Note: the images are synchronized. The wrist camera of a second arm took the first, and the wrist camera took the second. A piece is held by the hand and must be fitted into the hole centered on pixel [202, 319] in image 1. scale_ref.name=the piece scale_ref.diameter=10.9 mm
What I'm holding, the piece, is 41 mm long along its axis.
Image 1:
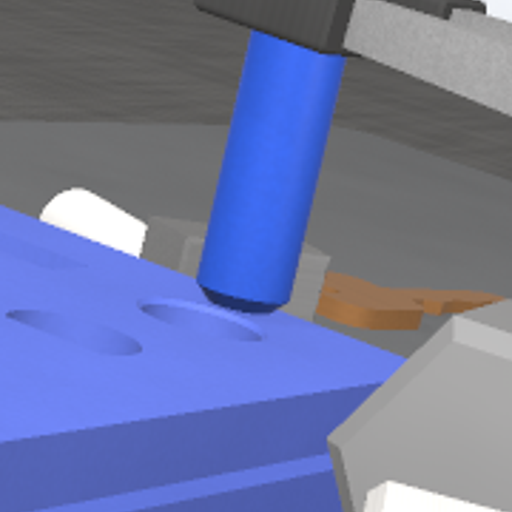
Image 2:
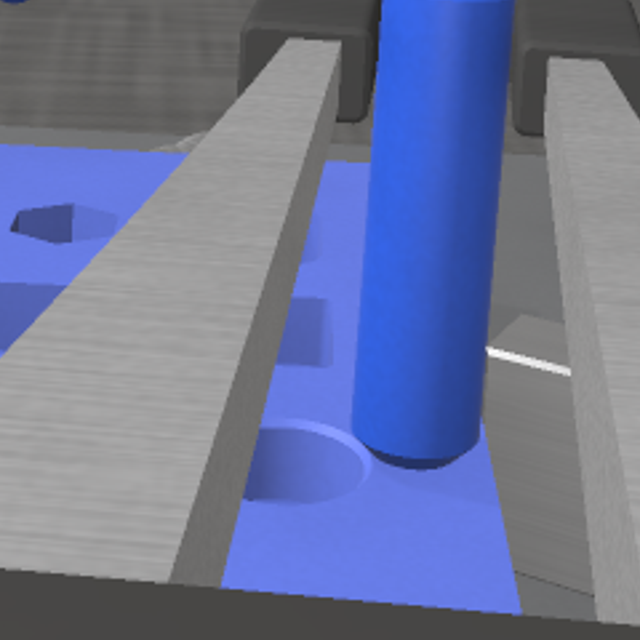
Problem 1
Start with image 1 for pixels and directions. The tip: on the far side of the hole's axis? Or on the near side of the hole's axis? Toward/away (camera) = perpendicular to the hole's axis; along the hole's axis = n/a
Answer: Far side

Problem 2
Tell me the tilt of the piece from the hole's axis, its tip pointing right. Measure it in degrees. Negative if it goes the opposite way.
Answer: 2

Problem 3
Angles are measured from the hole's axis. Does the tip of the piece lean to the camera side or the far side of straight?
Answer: It leans to the camera side, by 2°.

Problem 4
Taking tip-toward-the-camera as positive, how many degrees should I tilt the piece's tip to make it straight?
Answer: -2 degrees
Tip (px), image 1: (239, 306)
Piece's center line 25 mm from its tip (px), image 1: (288, 88)
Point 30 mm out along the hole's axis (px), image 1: (271, 51)
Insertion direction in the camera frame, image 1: [-0.24, 0.92, 0.30]
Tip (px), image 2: (413, 450)
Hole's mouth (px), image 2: (282, 459)
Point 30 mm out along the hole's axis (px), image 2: (302, 110)
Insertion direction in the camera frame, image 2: [-0.06, 0.99, 0.14]
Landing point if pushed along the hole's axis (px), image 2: (413, 454)
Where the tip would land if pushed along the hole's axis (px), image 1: (238, 308)

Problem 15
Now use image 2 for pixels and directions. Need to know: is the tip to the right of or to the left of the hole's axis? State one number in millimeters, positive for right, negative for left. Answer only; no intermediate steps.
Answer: 10.9

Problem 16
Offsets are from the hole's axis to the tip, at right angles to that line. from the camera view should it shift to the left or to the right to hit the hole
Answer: to the left

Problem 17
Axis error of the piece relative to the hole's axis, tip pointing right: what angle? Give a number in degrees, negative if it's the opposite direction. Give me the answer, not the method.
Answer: -1
